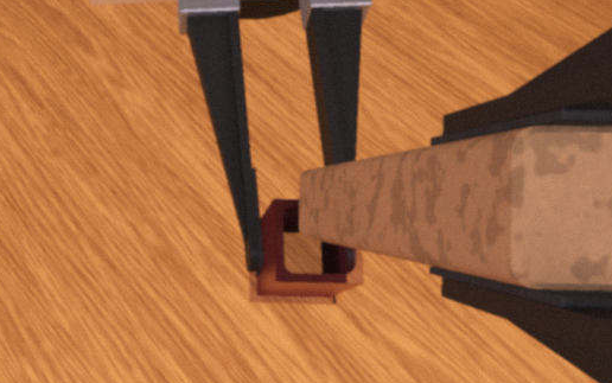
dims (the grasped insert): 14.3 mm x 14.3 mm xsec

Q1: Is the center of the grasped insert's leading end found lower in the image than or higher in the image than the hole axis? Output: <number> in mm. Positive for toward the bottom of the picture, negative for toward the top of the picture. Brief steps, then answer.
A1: Leading end at (333, 204), hole at (318, 240)
Gap along the axis ≈ 5.9 mm
Pushed straight in, it lands at (326, 210)
Its miss has a component of 29.6 px toward the top of the picture
Scale that way ≈ 4.56 px/mm
Offset = 29.6 / 4.56 = 6.5 mm
So: -6.5
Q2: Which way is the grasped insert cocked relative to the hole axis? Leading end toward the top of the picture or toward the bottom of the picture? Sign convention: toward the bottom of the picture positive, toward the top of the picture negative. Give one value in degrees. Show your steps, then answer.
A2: Leading end at (333, 204)
50 mm back along its center line: (435, 205)
If it were straight, that would be at (421, 121)
The difference has a component of 82.5 px toward the bottom of the picture
At about 7.1 px/mm, that's 82.5 / 7.1 = 11.6 mm
Its tail end leans asin(11.6 / 50) = 13° that way, so its leading end points toward the top of the picture
So: -13
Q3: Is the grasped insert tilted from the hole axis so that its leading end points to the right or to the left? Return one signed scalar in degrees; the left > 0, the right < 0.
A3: +1
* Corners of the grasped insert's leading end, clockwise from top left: (301, 172), (365, 173), (364, 236), (301, 234)
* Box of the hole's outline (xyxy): [282, 206, 354, 274]
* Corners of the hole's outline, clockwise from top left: (282, 206), (351, 207), (354, 274), (284, 272)
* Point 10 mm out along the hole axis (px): (329, 231)
